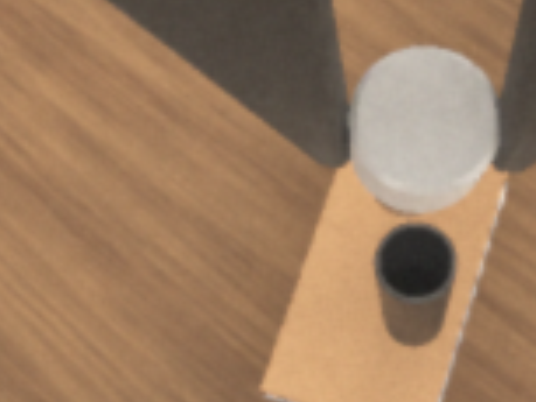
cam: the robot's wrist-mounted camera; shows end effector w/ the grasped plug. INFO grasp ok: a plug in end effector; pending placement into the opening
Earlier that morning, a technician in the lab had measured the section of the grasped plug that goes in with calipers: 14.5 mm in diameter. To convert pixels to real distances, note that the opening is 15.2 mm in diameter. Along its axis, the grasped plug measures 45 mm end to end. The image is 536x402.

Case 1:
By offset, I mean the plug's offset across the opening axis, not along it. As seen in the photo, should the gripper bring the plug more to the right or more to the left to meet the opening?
It should bring it more to the right.
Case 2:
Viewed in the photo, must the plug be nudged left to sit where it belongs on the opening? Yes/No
No
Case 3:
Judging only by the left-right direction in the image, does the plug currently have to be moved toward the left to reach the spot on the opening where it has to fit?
No
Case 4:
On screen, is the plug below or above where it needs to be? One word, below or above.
above
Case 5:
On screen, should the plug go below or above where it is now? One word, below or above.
below
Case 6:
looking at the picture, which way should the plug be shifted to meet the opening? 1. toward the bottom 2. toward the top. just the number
1
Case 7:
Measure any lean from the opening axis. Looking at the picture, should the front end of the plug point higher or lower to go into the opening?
lower
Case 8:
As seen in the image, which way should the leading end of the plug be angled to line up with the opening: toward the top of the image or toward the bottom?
bottom
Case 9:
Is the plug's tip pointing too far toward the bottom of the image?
No
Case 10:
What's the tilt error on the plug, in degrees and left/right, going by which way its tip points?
3° left
